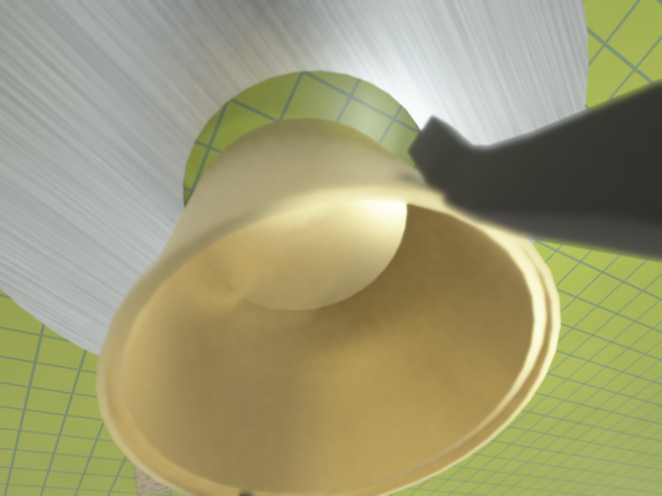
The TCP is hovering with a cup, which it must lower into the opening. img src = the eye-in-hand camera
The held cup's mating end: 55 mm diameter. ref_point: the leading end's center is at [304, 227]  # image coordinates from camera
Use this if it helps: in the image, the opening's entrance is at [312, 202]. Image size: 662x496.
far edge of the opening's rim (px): [334, 292]
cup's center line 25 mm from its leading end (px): [318, 288]
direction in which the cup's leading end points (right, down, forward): [-0.16, -0.53, 0.83]
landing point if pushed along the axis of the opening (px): [299, 208]
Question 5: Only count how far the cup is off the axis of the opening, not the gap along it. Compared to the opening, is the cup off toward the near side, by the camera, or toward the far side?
Toward the far side, 0.7 mm.
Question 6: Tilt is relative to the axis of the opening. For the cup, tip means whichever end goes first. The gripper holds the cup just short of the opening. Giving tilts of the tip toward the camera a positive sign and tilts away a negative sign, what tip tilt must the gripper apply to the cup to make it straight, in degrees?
+2°
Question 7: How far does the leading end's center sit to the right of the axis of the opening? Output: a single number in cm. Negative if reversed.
-0.39
